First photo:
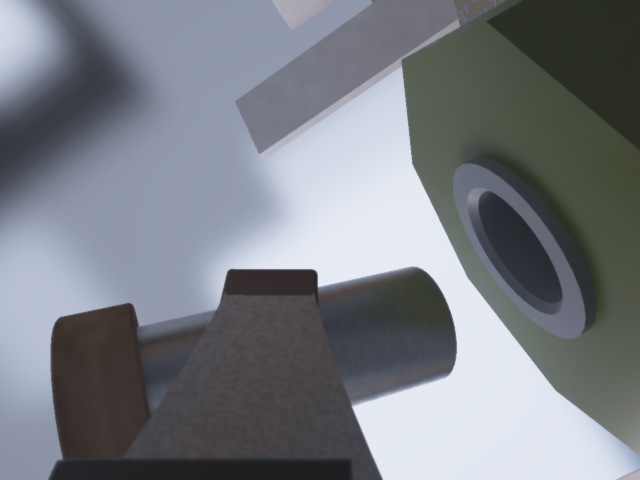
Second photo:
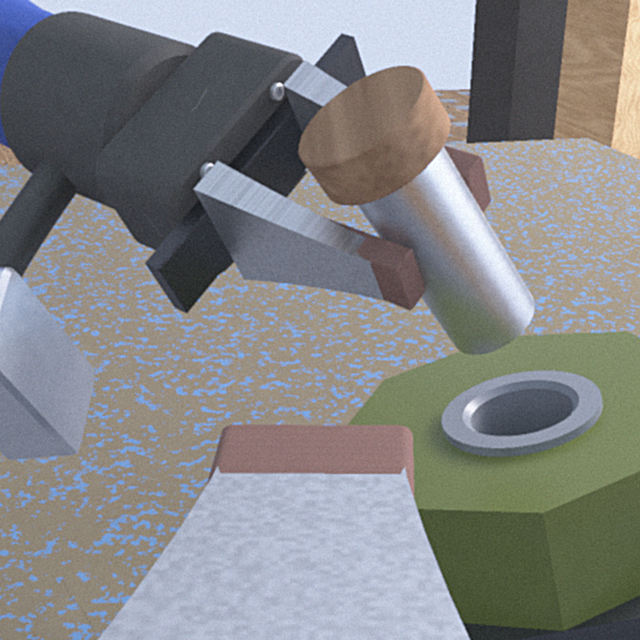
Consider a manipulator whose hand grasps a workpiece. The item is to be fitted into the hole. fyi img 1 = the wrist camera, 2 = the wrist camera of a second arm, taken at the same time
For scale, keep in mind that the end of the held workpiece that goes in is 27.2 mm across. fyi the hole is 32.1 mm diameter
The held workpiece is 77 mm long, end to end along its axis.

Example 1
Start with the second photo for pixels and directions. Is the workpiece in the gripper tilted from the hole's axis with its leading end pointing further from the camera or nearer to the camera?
Further

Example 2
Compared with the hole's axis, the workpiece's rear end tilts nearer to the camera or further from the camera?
Nearer

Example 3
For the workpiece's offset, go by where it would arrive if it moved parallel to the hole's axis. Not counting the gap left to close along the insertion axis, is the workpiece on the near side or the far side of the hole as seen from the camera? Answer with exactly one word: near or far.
far

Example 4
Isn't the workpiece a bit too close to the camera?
No

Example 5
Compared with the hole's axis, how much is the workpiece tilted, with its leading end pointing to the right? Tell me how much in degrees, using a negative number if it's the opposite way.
17

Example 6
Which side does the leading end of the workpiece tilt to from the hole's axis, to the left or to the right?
Right
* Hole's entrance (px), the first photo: [510, 251]
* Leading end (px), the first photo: [423, 322]
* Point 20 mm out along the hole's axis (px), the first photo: [442, 292]
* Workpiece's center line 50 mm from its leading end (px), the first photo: [213, 377]
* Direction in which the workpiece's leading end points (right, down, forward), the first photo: [0.93, -0.18, 0.32]
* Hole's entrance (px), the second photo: [520, 407]
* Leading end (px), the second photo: [492, 320]
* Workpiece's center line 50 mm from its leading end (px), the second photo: [411, 193]
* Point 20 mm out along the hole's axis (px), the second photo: [509, 348]
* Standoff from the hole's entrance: 28.4 mm
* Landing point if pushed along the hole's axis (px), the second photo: [508, 404]
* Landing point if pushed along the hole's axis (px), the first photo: [524, 262]
